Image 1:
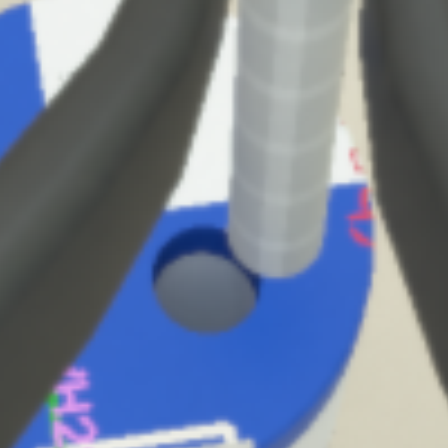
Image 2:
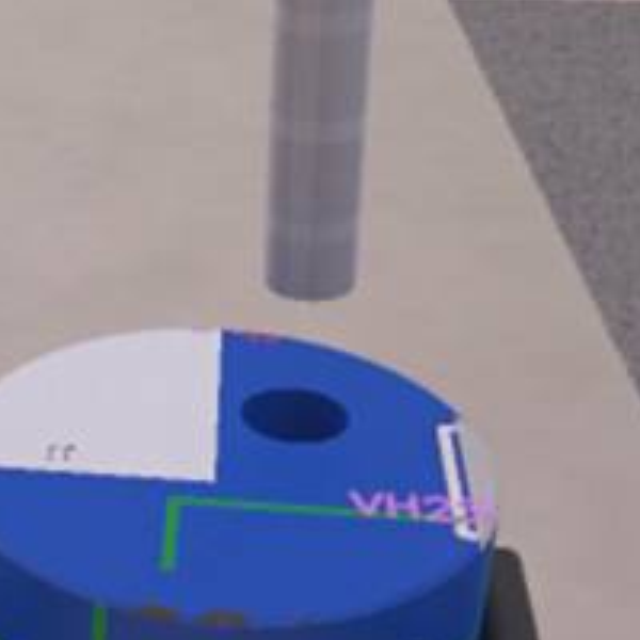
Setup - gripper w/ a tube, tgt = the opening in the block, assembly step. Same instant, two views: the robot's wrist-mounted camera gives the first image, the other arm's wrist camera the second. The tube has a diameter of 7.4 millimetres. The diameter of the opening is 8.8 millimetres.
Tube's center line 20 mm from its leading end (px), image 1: (284, 117)
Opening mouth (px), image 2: (294, 415)
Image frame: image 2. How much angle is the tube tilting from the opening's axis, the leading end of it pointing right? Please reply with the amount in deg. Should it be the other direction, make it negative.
2
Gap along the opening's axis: 10 mm
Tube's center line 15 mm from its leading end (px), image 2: (318, 106)
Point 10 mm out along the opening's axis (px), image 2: (304, 305)
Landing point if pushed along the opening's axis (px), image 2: (299, 385)
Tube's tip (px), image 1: (275, 231)
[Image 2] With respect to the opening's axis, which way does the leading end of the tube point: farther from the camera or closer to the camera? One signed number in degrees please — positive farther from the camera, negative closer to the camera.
1
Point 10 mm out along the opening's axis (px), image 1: (211, 233)
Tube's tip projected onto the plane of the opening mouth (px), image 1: (267, 276)
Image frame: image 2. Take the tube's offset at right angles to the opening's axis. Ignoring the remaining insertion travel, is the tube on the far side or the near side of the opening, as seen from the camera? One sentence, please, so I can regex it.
It is on the far side.
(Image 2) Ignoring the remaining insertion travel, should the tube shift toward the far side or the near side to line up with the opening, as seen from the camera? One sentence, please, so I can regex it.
It should shift toward the near side.
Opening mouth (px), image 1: (206, 279)
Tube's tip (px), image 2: (309, 280)
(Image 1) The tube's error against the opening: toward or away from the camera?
Away
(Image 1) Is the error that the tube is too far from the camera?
Yes
